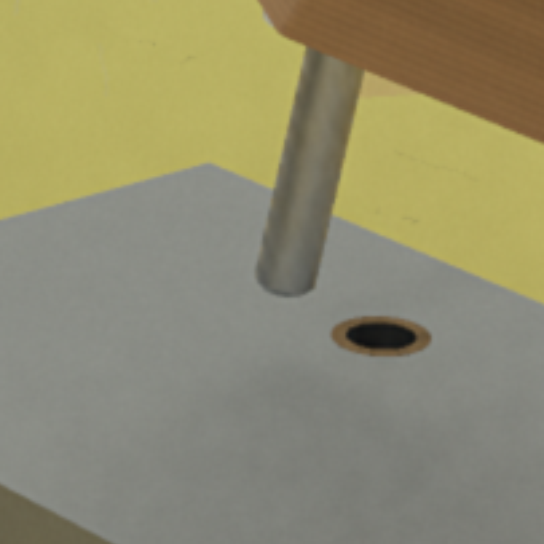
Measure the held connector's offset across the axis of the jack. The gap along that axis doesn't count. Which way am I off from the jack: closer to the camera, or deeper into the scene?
Closer to the camera.
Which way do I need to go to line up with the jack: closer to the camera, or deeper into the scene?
Deeper into the scene.
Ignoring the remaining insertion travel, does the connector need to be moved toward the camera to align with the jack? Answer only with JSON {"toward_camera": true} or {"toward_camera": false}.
{"toward_camera": false}
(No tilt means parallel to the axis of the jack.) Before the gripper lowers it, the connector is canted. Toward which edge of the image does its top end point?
Right
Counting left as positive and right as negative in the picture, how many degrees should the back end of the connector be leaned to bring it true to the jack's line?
8°
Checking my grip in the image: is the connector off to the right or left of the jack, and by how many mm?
Left, 6.6 mm
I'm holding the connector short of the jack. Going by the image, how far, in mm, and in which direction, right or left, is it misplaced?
6.6 mm, left
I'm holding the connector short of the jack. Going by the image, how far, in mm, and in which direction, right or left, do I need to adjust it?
6.6 mm, right
